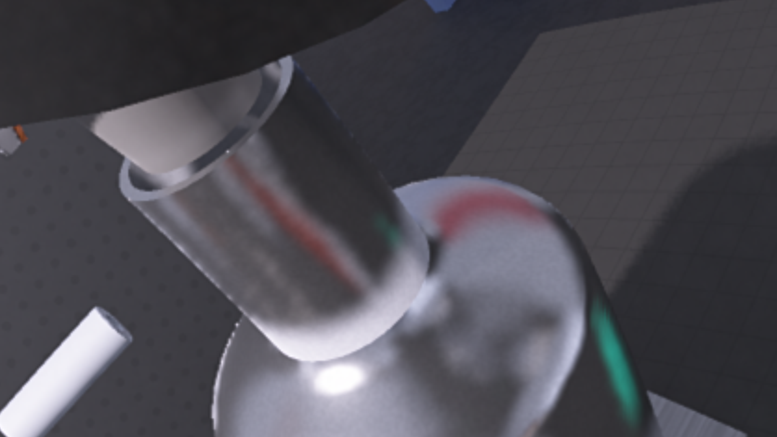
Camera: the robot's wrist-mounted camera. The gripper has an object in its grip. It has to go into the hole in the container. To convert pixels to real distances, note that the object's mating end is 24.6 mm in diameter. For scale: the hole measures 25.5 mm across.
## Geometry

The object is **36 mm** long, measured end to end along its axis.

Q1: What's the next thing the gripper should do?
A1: It's lined up and straight, so slide it straight in.
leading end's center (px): (199, 118)
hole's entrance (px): (201, 119)
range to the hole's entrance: 11.2 cm
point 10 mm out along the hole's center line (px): (152, 66)
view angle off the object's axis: 68°
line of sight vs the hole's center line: 68°
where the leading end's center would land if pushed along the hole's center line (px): (200, 119)
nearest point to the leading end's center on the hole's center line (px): (200, 118)
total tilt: 0°
